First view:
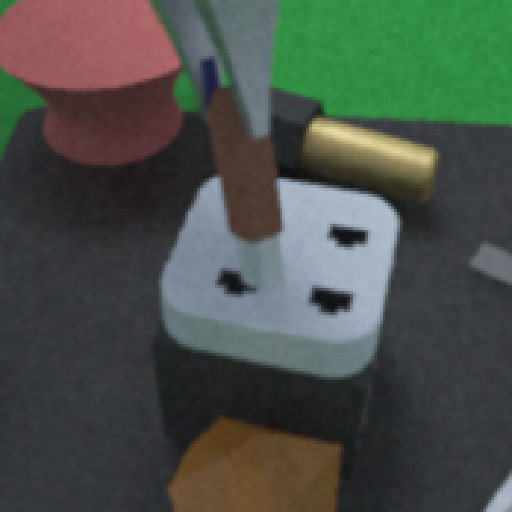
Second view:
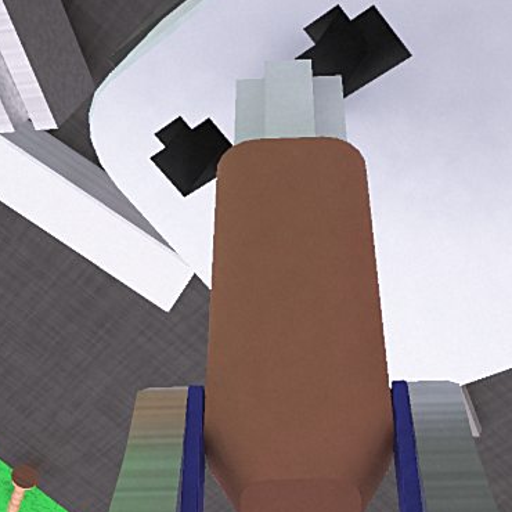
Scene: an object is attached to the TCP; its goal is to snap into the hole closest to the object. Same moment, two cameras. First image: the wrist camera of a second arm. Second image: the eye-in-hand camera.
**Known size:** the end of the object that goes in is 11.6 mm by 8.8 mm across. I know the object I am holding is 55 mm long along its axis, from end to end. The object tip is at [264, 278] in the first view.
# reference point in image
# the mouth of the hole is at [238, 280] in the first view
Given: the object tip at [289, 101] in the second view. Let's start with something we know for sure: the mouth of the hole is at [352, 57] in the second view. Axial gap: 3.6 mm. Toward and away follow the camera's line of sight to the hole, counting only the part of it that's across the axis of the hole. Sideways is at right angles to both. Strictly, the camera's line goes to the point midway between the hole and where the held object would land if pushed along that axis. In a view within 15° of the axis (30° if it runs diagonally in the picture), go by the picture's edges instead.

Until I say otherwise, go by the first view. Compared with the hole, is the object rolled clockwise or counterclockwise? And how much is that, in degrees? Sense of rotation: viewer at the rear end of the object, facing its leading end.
clockwise, 41°
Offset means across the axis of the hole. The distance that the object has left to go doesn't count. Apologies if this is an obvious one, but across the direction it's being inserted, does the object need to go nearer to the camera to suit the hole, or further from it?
further
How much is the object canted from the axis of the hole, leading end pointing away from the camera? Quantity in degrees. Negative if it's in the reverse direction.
-20
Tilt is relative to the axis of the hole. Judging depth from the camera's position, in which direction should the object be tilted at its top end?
Toward the camera's position
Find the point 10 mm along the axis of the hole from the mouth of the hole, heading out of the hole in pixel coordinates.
[237, 256]
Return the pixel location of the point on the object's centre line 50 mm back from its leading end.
[235, 107]
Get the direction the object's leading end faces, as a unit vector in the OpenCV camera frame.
[0.16, 0.91, 0.39]
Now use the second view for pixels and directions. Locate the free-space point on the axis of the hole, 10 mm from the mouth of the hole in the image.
[322, 101]
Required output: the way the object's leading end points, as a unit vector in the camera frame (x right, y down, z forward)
[0.01, -0.71, 0.71]
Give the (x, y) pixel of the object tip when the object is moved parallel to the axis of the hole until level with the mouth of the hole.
[300, 86]
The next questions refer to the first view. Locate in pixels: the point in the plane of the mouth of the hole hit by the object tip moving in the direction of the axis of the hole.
[264, 287]
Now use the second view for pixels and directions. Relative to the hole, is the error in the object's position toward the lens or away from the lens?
Away from the lens
